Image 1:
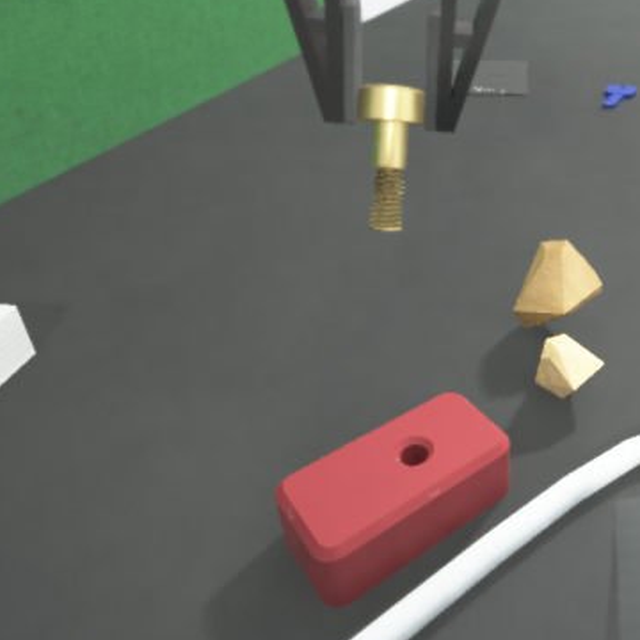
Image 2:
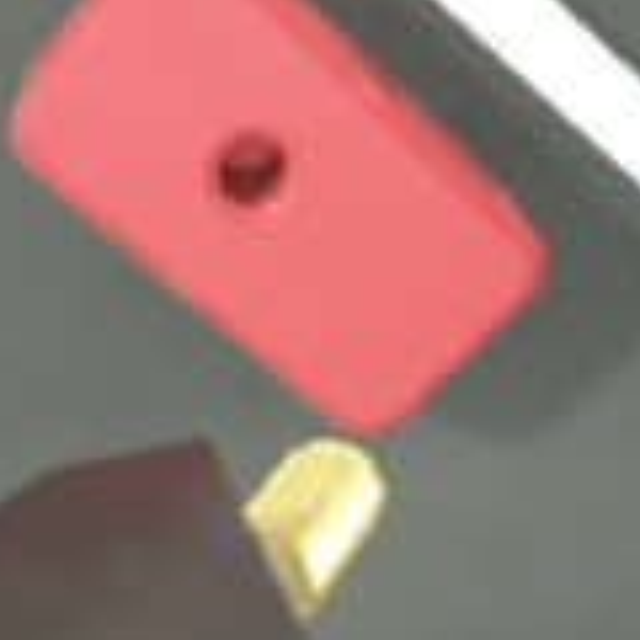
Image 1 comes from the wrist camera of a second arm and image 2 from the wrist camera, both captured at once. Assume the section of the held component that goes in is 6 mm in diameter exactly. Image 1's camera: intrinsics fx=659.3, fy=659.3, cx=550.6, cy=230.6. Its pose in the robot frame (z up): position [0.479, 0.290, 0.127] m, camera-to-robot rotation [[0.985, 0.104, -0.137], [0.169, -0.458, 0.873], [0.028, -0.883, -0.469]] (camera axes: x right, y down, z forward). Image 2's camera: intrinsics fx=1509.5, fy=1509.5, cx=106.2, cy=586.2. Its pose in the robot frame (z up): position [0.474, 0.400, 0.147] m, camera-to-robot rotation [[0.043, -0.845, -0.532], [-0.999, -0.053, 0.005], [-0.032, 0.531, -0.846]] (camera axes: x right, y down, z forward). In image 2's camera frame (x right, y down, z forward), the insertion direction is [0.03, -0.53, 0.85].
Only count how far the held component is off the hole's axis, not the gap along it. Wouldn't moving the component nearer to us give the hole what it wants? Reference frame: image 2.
Yes

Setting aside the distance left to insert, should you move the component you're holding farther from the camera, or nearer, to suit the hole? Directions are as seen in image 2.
Nearer

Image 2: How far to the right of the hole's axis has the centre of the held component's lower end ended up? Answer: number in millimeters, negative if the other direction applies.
1.5

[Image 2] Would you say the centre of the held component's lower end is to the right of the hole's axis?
yes

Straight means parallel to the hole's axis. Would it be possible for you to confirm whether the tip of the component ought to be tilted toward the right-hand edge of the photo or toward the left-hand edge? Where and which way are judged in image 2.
It ought to be tilted toward the left-hand edge.

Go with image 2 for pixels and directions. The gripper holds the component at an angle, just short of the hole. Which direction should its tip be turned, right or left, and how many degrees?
Left, 23 degrees
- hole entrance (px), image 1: [413, 450]
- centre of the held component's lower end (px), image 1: [385, 229]
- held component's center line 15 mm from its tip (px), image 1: [390, 144]
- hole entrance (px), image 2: [253, 177]
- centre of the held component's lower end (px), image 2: [333, 487]
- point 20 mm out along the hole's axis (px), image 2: [267, 256]
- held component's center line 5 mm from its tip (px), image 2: [303, 527]
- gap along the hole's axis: 55.9 mm
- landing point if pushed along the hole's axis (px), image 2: [273, 184]
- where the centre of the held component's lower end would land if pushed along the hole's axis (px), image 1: [408, 456]
